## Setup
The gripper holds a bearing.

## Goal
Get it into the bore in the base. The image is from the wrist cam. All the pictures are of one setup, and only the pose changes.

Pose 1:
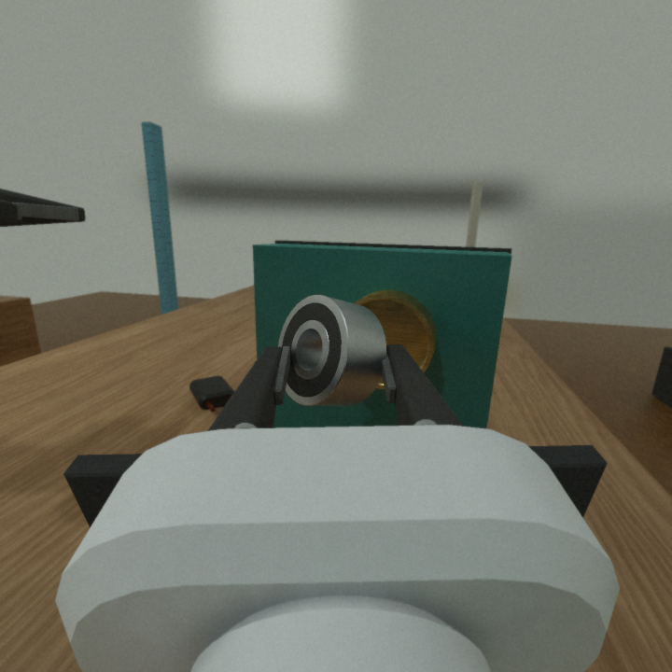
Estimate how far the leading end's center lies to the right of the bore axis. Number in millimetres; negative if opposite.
-6.8
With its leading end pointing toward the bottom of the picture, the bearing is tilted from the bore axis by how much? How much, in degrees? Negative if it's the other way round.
17.5
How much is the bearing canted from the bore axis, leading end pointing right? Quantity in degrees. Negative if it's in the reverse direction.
28.6
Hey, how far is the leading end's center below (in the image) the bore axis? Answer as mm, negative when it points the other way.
-3.1
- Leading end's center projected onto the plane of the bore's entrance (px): (367, 335)

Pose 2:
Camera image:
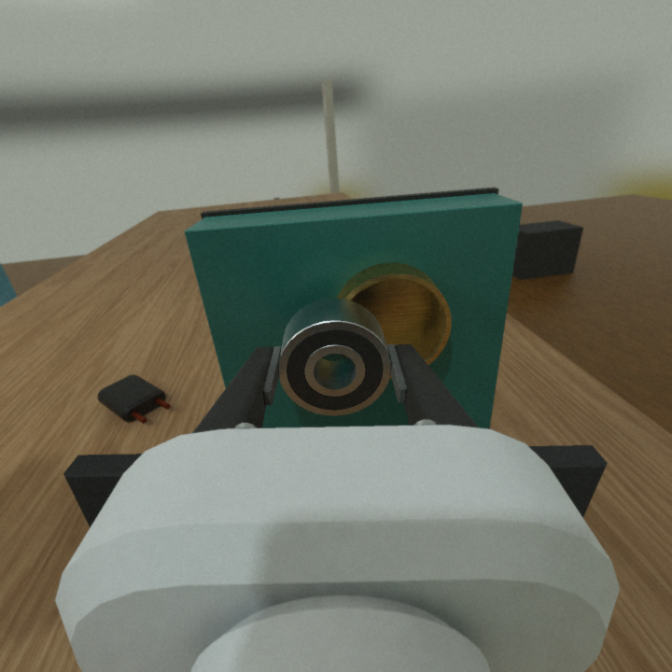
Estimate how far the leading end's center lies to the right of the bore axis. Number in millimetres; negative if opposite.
-22.4
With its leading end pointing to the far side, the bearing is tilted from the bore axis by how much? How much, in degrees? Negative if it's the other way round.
-0.5
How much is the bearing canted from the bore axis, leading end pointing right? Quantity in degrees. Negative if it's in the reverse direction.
-0.9
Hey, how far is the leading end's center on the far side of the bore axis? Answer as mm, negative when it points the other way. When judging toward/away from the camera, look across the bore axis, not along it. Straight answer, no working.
2.1
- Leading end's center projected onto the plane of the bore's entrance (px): (333, 344)

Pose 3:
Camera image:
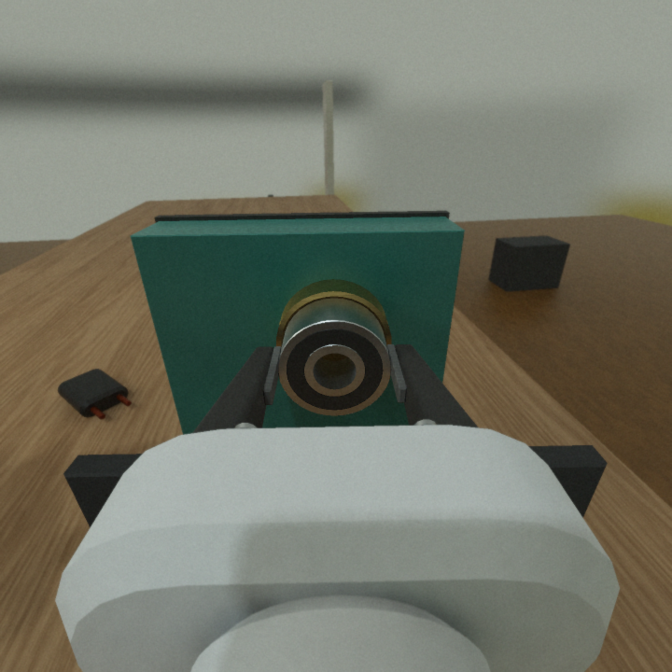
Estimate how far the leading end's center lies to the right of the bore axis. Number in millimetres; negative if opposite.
0.1
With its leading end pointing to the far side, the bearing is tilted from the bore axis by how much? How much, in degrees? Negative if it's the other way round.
0.0
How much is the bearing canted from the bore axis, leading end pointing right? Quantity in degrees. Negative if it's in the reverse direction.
0.0
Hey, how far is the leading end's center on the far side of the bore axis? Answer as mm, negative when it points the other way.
-0.3
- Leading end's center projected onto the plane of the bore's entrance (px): (334, 344)
